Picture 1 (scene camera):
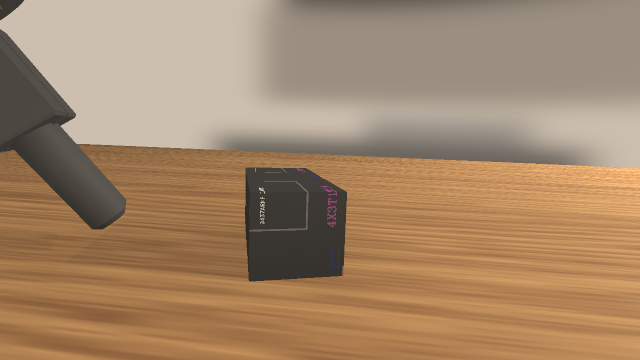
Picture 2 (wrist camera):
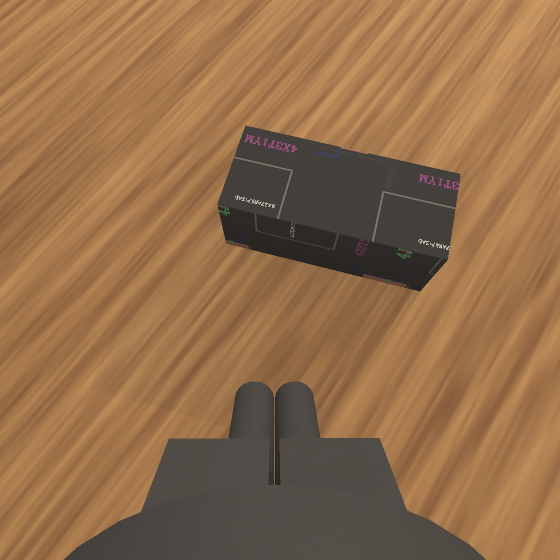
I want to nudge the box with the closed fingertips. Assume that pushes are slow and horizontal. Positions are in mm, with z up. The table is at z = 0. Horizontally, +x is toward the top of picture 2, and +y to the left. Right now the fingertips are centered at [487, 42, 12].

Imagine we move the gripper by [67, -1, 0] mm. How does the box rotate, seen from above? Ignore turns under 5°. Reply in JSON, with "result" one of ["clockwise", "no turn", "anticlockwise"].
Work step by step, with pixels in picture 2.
The push goes from [274, 399] to [276, 208].
In picture 2, it goes mostly up.
The center of mass is at [335, 211].
The push's line passes left of the center of mass.
Pushing up, left of the center of mass, turns it clockwise.
Answer: {"result": "clockwise"}
